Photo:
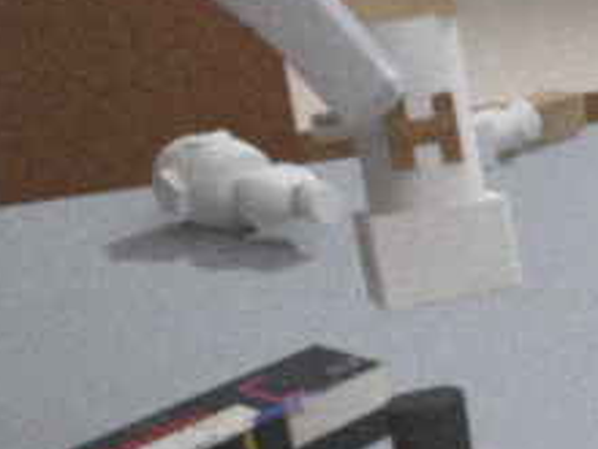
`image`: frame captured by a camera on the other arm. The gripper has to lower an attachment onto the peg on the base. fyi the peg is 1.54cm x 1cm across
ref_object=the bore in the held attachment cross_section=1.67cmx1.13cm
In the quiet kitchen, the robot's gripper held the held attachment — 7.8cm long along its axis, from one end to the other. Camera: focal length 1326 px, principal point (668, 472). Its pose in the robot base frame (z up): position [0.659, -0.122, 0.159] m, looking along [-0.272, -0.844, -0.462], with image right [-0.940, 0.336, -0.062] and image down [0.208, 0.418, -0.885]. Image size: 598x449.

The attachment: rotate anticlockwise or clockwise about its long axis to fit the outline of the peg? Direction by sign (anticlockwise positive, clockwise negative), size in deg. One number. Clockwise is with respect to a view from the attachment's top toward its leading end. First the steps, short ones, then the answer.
Across its leading end, its midline runs from (374, 304) to (510, 279)
Matched to the peg, that would run from (374, 304) to (511, 279)
So it's rolled about 1° anticlockwise
Final answer: -1

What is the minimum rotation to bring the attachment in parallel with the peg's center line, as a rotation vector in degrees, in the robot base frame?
[-10, -1, 0]

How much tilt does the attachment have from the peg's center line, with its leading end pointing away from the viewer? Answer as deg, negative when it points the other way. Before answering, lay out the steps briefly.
If it were straight, the attachment would be seen about 71° from end-on
It's seen about 81° from end-on
Its top leans 81 - 71 = 10° away from the viewer, so its leading end points toward the viewer
Final answer: -10

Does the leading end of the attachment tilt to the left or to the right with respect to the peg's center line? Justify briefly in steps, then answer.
Leading end at (443, 291)
30 mm back along its center line: (413, 127)
If it were straight, that would be at (419, 130)
The difference has a component of 5.9 px to the left
At about 5.7 px/mm, that's 5.9 / 5.7 = 1.0 mm
Its top leans asin(1.0 / 30) = 2° that way, so its leading end points to the right
Final answer: Right

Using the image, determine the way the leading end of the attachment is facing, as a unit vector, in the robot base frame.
[-0.01, 0.18, -0.98]

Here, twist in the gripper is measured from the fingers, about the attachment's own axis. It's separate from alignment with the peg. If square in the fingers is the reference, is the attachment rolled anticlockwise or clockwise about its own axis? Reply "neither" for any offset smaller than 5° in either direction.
Anticlockwise

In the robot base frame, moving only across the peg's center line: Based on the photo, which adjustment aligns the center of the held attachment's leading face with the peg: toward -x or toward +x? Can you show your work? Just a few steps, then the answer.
Move to the right ≈ -6.5 mm, along [-0.99, 0.13, 0.00]
Move away from the viewer ≈ -0.9 mm, along [-0.13, -0.99, 0.00]
x: -6.5 × -0.99 + -0.9 × -0.13 = 6.6 mm
Final answer: +x

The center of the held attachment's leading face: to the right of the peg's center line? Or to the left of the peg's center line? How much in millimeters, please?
6.5 mm right

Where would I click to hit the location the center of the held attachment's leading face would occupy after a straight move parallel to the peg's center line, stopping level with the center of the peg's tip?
(458, 392)
